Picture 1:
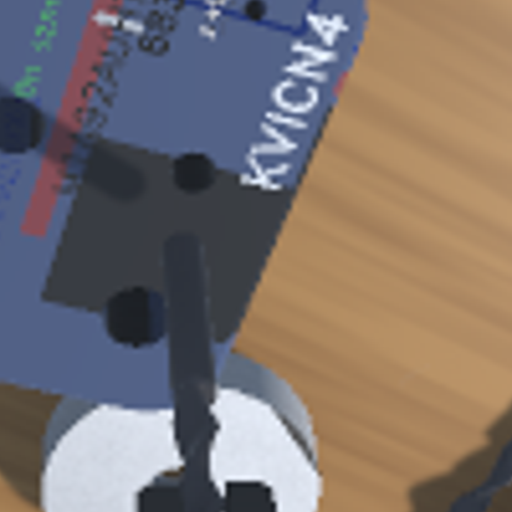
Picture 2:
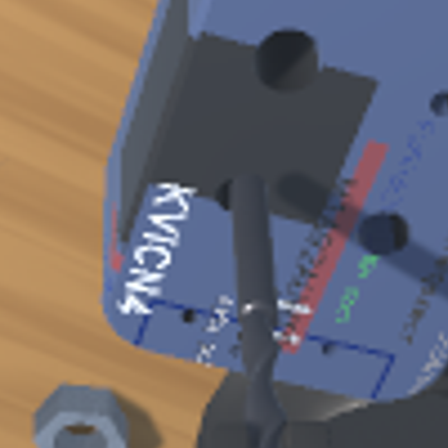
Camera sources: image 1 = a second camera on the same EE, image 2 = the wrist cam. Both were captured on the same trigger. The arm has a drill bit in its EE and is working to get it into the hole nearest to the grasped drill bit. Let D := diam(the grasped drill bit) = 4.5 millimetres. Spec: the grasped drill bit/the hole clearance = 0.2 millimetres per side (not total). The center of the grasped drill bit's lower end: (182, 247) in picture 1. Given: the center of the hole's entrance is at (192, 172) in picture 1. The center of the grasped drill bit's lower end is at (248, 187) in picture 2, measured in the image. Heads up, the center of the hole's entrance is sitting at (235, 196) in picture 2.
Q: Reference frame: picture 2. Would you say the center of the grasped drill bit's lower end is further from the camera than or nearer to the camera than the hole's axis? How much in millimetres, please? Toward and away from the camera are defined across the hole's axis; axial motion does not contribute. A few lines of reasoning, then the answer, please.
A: Picture 2: leading end at (248, 187), hole at (235, 196)
Picture 1: leading end at (182, 247), hole at (192, 172)
Let g be the gap along the axis, d the offset away from picture 2's camera, and s the offset to the right in picture 2
s ≈ 1.6 mm
In picture 2 it looks -1.0 mm out along the axis: 0.58 g + 0.82 d - 0.01 s = -1.0
In picture 1 it looks 7.5 mm out along the axis: 0.54 g - 0.84 d - 0.02 s = 7.5
Solving: g = 5.8 mm, d = -5.3 mm
Answer: Nearer, 5.3 mm
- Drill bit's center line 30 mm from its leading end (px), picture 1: (196, 431)
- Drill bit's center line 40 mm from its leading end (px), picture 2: (265, 414)
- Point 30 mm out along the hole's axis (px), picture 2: (246, 355)
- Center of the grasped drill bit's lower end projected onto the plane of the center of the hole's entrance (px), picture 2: (246, 159)
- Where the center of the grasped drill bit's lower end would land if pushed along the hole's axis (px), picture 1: (180, 216)
